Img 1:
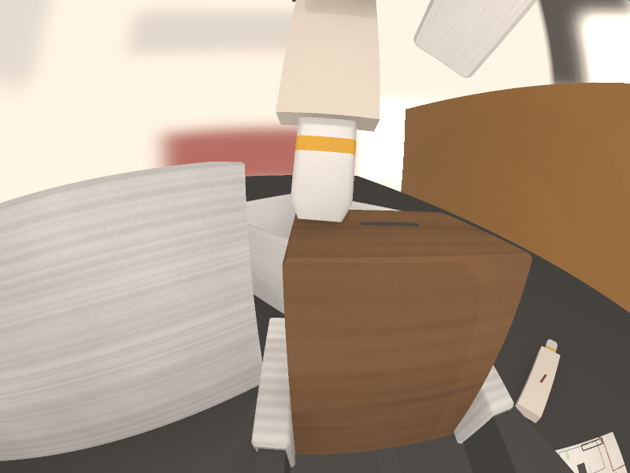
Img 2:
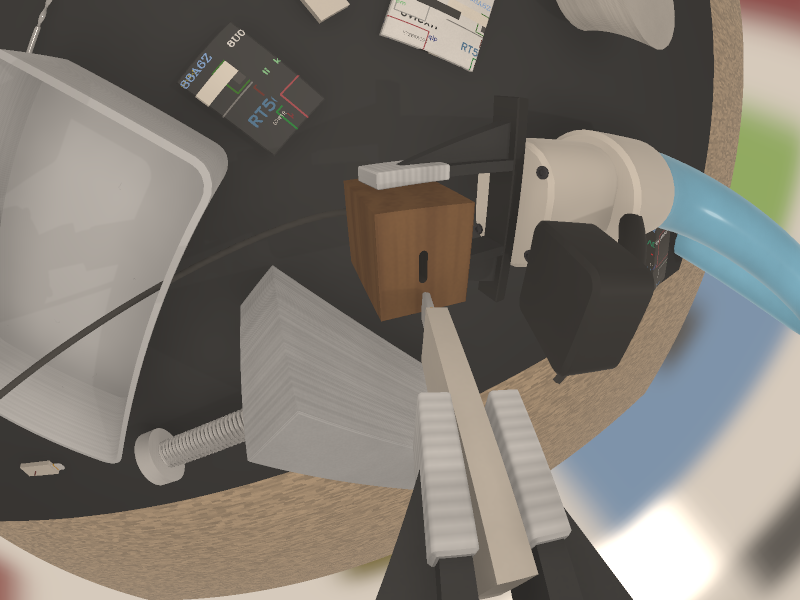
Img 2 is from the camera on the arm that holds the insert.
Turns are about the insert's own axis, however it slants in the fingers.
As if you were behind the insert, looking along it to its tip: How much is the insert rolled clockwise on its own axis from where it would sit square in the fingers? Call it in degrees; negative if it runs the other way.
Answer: 0
